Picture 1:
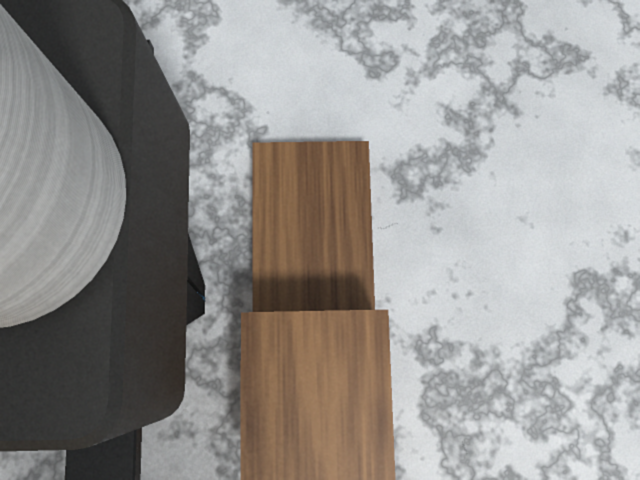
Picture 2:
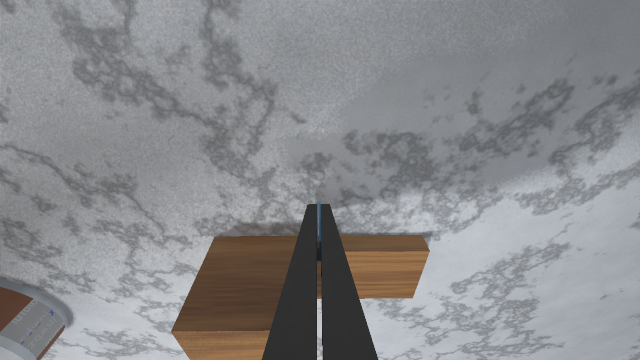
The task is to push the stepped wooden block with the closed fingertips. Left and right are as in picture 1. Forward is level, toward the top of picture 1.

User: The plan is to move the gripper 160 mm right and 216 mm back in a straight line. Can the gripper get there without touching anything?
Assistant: No.
